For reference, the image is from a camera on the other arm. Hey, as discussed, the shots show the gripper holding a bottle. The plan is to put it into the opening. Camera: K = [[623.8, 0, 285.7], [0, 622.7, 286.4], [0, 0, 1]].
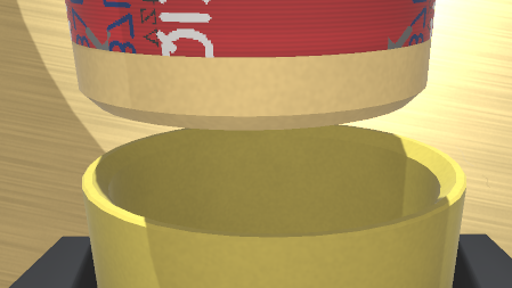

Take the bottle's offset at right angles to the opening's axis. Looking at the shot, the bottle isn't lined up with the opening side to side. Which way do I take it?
Right
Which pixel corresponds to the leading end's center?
[255, 92]
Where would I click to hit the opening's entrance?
[275, 164]
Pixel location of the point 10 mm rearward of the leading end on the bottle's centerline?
[253, 17]
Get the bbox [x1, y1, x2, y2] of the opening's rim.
[107, 125, 441, 226]
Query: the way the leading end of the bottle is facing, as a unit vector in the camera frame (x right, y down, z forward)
[0.00, 0.88, 0.47]
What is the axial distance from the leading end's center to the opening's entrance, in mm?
11 mm
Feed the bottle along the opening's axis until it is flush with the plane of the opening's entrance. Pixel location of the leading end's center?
[256, 164]
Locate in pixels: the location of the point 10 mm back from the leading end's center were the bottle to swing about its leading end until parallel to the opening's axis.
[253, 17]
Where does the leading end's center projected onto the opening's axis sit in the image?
[274, 91]
